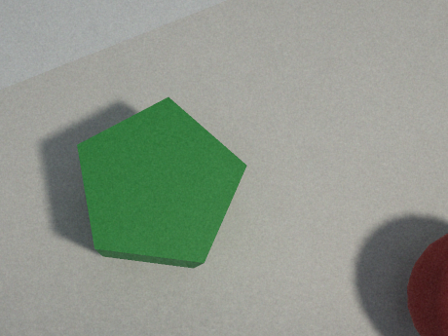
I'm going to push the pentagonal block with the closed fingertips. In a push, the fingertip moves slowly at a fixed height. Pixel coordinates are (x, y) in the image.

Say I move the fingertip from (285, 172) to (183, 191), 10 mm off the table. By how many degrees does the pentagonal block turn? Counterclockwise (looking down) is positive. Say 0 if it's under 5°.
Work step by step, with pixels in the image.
In the image, it goes mostly left.
The center of mass is at (156, 192).
The push's line passes through the center of mass.
Pushing left, through the center of mass, slides it with almost no turn.
Answer: 0
